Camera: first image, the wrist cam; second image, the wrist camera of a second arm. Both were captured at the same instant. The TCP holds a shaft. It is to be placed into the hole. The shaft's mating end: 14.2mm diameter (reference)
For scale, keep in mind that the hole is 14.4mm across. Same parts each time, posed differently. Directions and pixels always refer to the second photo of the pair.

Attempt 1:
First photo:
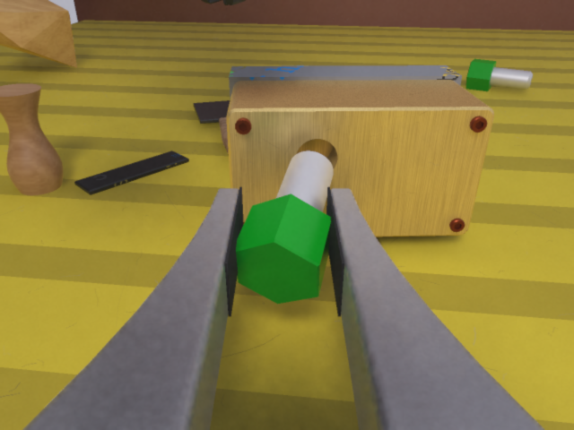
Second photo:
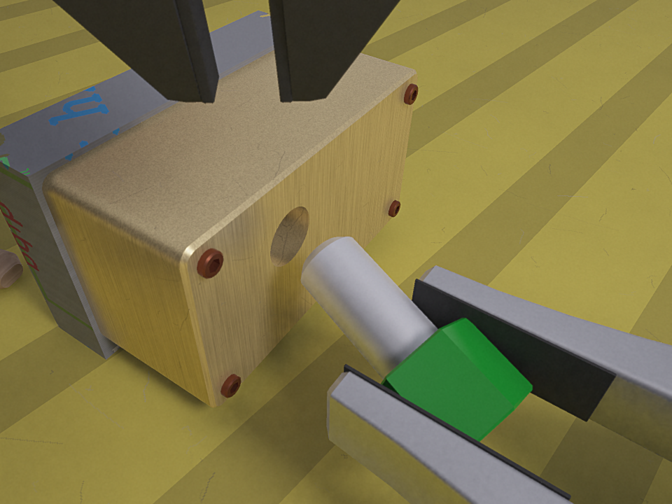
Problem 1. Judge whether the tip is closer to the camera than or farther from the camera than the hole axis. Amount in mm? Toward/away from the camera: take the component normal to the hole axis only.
Closer, 2.9 mm
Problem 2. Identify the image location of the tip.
(322, 254)

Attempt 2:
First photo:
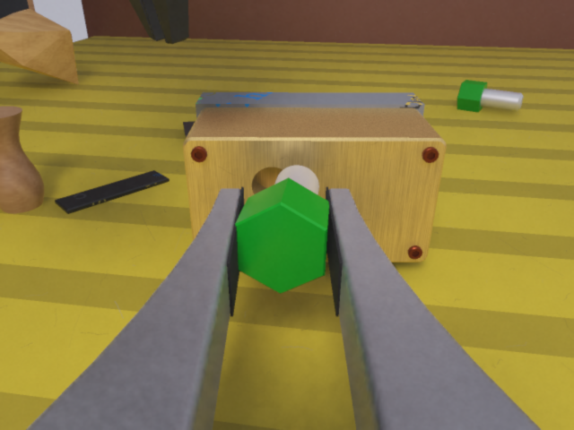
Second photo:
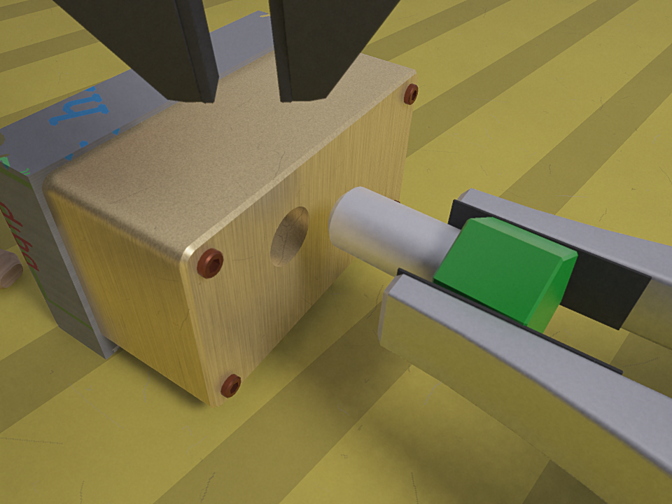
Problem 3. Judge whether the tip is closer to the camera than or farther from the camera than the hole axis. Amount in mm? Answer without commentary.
Farther, 2.8 mm
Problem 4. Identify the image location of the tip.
(343, 214)

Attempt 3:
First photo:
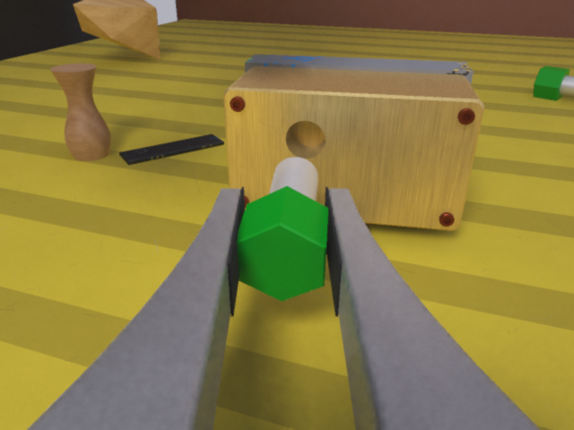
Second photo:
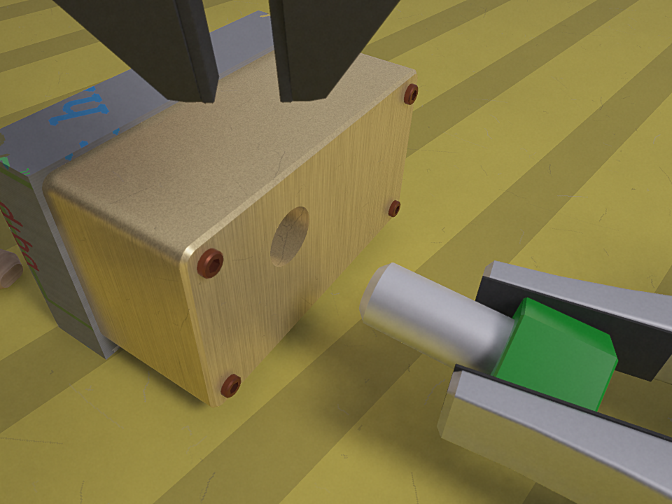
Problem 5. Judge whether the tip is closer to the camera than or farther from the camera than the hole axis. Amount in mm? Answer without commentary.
Farther, 3.2 mm
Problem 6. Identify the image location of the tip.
(370, 288)
